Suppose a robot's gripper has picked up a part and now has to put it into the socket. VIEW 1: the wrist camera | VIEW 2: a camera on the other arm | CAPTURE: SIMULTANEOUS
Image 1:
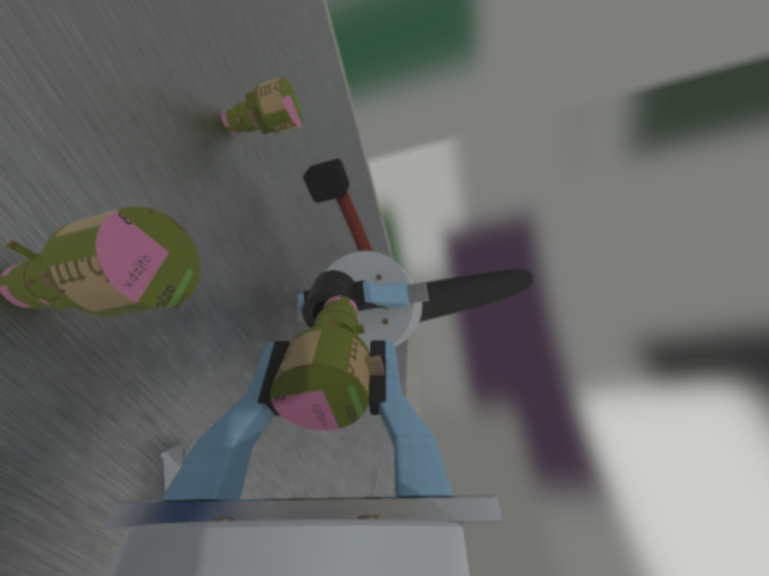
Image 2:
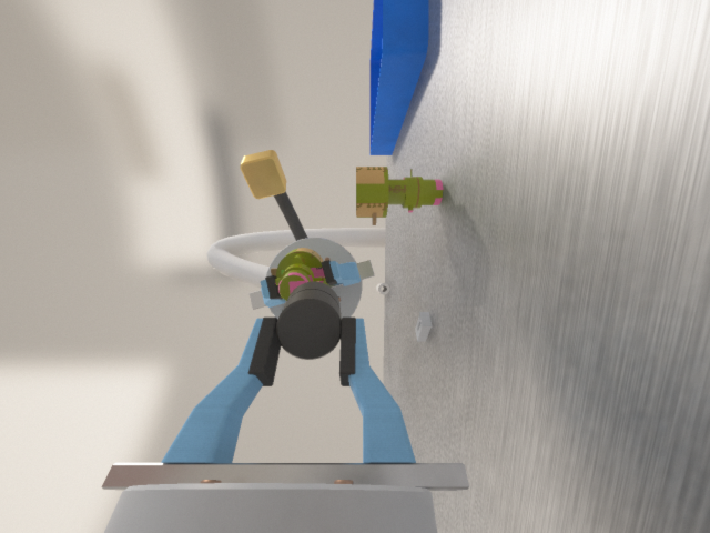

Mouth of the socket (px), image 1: [327, 314]
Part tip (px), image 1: [340, 309]
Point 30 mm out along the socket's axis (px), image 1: [316, 353]
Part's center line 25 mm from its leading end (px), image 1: [333, 342]
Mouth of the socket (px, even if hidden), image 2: [313, 307]
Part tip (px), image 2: [293, 288]
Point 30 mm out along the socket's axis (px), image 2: [316, 290]
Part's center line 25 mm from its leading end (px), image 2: [299, 278]
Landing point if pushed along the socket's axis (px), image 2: [291, 294]
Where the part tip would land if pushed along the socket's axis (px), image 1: [343, 299]
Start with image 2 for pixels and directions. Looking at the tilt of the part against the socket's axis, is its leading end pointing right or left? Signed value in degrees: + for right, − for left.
0
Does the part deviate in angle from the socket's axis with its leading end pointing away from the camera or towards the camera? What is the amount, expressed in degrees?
0°
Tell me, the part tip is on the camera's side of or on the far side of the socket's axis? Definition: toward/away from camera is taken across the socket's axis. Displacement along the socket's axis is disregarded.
Camera's side
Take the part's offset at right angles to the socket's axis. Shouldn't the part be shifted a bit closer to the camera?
No
